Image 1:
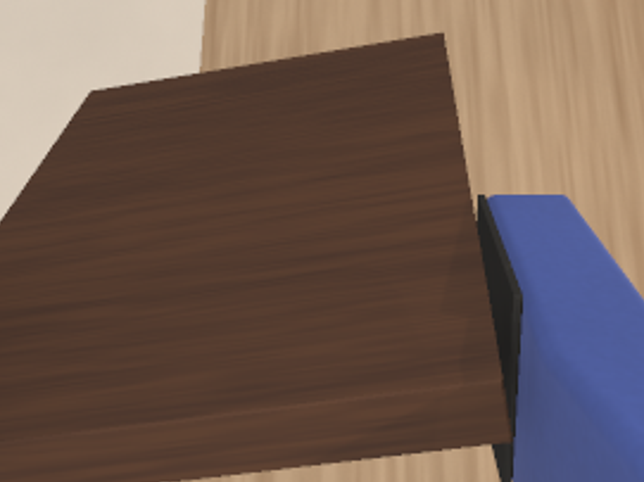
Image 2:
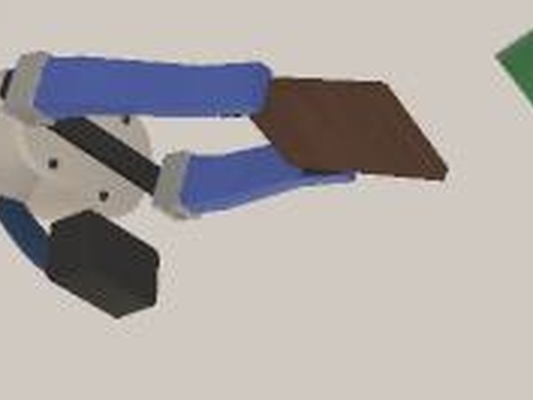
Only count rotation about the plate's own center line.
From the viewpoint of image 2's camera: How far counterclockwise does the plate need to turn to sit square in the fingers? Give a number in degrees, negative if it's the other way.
+11
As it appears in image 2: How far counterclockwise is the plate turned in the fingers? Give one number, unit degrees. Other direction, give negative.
-11
